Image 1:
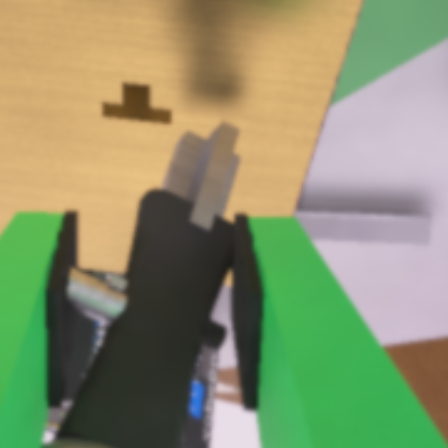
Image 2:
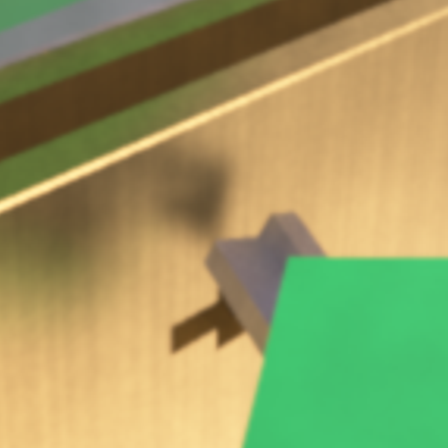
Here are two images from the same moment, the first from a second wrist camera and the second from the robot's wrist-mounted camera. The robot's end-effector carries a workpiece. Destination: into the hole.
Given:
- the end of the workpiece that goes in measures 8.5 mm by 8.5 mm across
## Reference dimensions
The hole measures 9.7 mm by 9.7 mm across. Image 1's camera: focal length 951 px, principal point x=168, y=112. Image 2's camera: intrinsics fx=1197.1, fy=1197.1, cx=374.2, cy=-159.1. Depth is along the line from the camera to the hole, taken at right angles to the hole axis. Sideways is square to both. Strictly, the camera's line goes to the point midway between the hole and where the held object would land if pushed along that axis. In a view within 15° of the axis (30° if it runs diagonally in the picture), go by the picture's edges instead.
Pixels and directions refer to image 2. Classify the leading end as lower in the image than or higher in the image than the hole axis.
higher
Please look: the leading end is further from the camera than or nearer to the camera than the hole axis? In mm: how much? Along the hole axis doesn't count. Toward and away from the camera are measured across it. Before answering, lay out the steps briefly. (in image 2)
Image 2: leading end at x=242, y=246, hole at x=211, y=318
Image 1: leading end at x=218, y=138, hole at x=136, y=103
Let g be the gap along the axis, d the offset away from image 2's camera, and s the offset downward in image 2
s ≈ -6.9 mm
In image 2 it looks -2.4 mm out along the axis: 0.82 g + 0.57 d + 0.02 s = -2.4
In image 1 it looks 11.5 mm across the axis (right is positive): -0.79 d - 0.61 s = 11.5
Solving: g = 3.7 mm, d = -9.2 mm
=> 9.2 mm nearer
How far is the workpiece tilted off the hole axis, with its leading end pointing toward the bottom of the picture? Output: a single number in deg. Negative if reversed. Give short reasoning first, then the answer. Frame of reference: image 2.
Leading end at x=242, y=246
10 mm back along its center line: x=295, y=326
If it were straight, that would be at x=308, y=307
The difference has a component of 22.3 px toward the bottom of the picture
At about 11.59 px/mm, that's 22.3 / 11.59 = 1.9 mm
Its tail end leans asin(1.9 / 10) = 11° that way, so its leading end points toward the top of the picture
=> -11
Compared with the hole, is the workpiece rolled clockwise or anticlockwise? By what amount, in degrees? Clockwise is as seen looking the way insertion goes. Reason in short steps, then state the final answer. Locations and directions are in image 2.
Across its leading end, its midline runs from x=225, y=277 to x=260, y=214
Matched to the hole, that would run from x=237, y=274 to x=247, y=217
So it's rolled about 21° clockwise
=> 21° clockwise
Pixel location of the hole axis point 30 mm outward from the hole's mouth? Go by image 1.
x=102, y=316
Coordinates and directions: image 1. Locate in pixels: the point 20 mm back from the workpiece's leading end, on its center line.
x=177, y=266
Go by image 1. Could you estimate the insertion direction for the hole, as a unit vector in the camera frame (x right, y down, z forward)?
[0.12, -0.85, 0.51]
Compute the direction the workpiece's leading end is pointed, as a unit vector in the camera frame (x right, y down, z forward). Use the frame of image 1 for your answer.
[0.28, -0.75, 0.60]
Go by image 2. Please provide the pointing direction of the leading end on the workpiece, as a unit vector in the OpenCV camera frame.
[-0.56, -0.51, 0.66]
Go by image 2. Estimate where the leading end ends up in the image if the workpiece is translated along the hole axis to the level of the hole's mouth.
x=220, y=226
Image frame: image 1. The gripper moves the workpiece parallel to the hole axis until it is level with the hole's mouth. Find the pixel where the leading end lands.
x=220, y=115
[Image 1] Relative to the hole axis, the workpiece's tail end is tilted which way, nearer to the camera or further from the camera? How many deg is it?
7° nearer
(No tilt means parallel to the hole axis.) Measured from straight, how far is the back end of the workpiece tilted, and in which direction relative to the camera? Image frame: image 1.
7°, toward the camera
